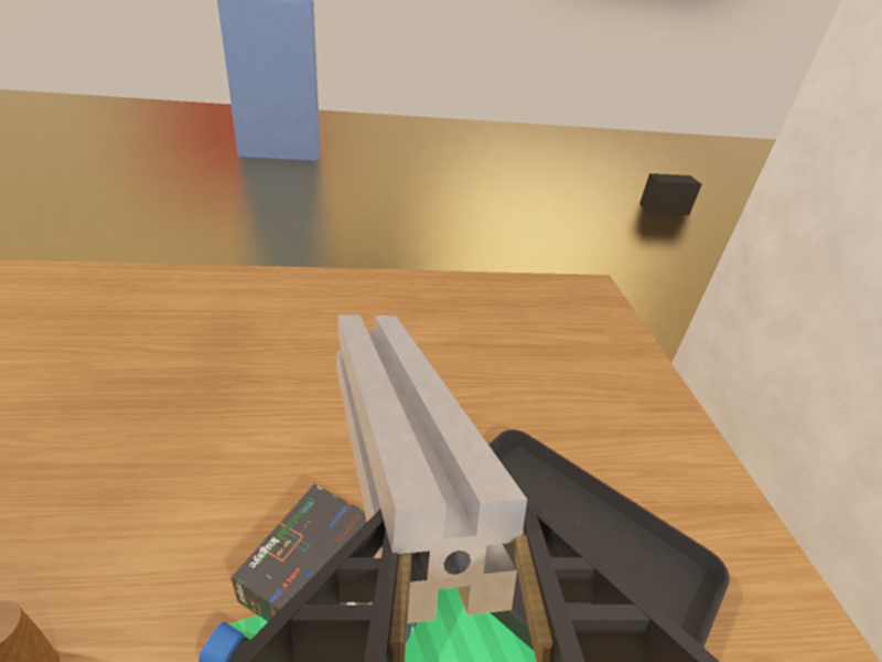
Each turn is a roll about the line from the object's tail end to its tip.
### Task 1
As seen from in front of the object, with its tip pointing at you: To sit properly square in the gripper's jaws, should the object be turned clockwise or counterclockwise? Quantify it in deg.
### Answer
Clockwise, 5°

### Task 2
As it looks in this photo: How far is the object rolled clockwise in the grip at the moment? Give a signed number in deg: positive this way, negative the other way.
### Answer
5
